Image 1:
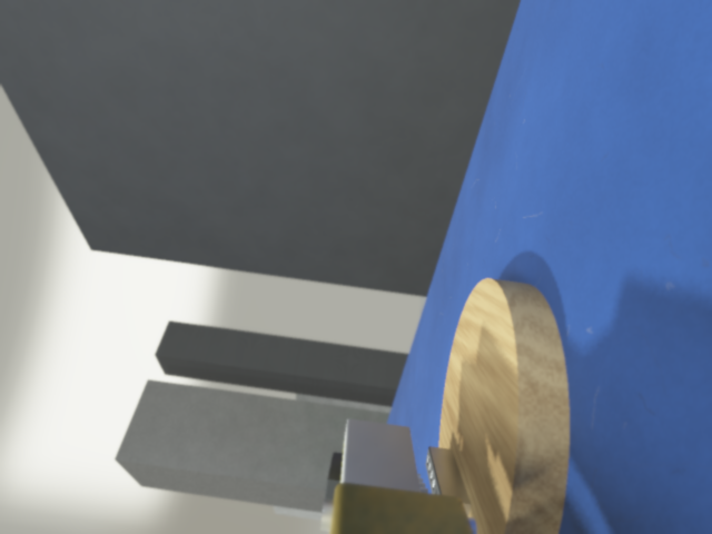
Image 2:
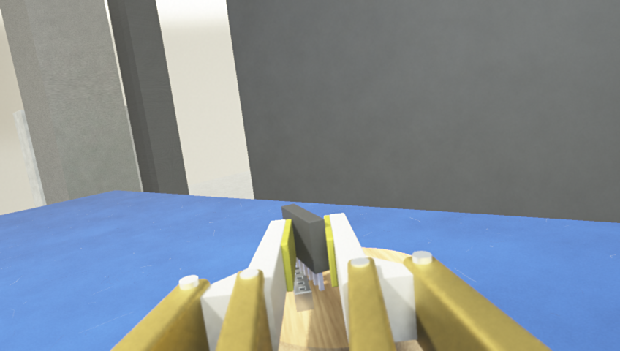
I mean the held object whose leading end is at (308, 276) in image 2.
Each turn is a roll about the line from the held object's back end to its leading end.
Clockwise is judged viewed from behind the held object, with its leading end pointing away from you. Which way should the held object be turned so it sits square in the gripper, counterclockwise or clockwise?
clockwise
